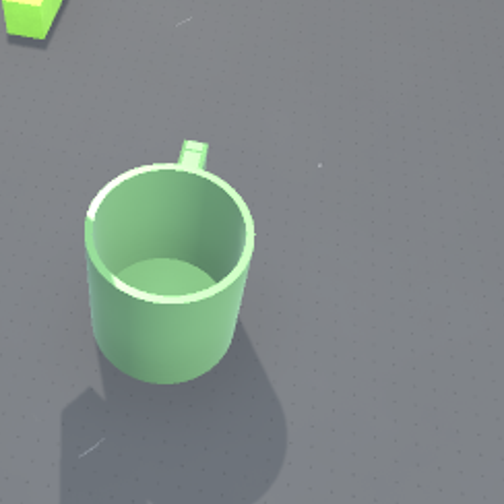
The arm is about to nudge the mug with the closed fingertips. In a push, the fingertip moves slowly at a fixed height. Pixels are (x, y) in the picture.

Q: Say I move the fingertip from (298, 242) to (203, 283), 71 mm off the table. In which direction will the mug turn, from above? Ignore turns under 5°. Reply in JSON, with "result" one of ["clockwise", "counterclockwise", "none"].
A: {"result": "clockwise"}
